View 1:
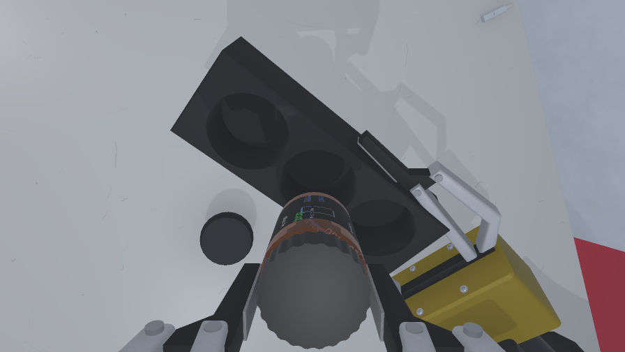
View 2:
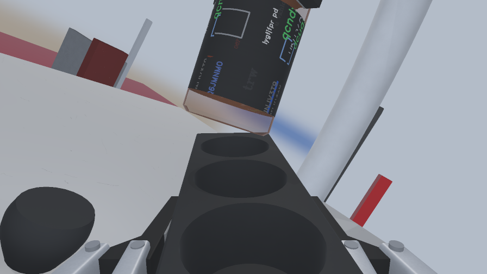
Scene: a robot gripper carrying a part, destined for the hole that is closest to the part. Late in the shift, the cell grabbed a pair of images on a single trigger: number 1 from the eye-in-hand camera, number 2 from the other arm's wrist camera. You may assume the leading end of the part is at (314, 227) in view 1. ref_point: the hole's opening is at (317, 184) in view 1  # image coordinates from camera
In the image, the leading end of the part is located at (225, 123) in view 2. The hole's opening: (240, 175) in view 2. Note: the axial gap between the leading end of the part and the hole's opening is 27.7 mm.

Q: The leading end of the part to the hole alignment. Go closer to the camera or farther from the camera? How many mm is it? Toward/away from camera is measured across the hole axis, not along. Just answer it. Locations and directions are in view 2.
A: farther, 6.3 mm
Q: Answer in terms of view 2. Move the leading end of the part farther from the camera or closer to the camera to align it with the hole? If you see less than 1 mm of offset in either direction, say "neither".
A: farther
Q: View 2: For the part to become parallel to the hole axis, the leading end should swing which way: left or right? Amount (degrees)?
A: right, 18°
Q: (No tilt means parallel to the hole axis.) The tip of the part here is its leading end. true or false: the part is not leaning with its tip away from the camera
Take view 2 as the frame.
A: true
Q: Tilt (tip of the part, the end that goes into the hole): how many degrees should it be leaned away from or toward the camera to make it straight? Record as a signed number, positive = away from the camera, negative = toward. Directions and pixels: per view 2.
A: 12°
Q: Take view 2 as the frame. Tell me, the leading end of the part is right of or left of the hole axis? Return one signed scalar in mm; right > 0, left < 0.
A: -7.1
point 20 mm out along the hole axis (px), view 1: (315, 204)
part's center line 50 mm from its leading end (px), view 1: (313, 267)
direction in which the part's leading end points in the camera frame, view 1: [0.00, -0.17, 0.99]
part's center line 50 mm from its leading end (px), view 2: (260, 13)
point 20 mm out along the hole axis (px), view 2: (240, 136)
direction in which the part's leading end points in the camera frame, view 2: [-0.31, 0.95, 0.04]
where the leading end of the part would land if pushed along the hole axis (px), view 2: (225, 181)
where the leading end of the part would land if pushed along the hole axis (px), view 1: (317, 198)
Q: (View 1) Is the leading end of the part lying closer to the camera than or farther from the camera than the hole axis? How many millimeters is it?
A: farther, 9.4 mm
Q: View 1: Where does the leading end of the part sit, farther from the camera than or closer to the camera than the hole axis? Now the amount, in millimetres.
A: farther, 9.4 mm
